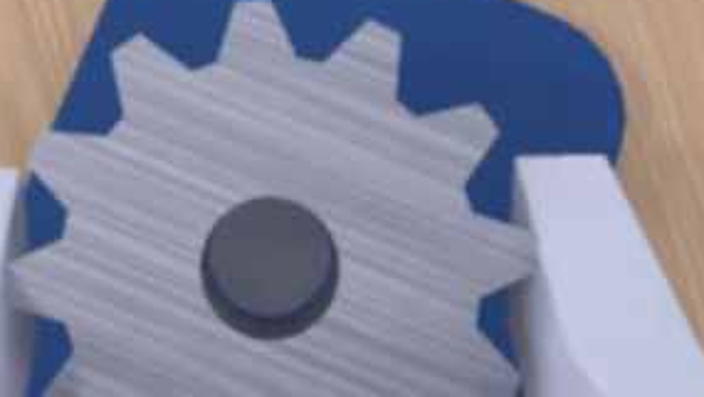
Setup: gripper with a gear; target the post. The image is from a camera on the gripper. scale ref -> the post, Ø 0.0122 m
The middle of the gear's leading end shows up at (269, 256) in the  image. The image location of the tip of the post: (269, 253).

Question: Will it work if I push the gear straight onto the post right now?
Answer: Yes. It's lined up and straight, so slide it straight on.
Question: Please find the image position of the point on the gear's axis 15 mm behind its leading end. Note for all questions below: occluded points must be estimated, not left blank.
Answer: (269, 266)
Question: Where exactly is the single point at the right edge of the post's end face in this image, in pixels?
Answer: (329, 253)
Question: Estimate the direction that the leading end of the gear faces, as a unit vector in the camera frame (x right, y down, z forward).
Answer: [0.02, 0.21, 0.98]
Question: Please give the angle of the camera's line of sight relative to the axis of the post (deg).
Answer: 3°
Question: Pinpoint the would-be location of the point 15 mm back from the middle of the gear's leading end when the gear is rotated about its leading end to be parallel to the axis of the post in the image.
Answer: (269, 266)
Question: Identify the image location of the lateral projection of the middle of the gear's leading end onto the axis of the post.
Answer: (269, 256)
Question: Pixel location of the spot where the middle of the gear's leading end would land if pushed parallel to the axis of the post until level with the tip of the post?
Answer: (269, 253)
